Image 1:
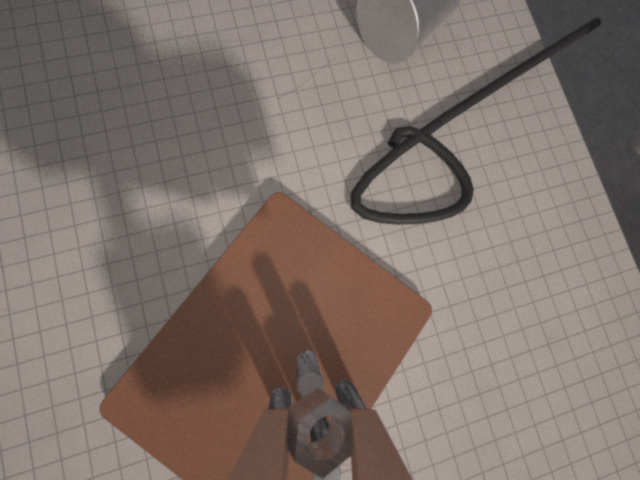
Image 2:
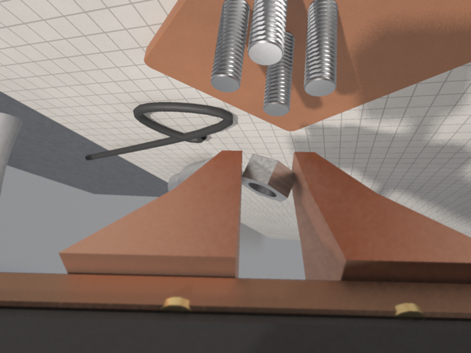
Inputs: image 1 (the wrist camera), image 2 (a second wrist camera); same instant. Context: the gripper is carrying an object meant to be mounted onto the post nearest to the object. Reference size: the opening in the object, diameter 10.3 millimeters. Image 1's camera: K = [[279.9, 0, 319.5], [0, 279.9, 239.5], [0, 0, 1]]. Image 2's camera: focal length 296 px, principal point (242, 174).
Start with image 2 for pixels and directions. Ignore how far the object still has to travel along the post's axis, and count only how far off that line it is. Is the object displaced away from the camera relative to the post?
No

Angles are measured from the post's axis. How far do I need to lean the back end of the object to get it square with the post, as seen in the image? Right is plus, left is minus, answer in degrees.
18°

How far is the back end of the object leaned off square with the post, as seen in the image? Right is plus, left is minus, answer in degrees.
-18°
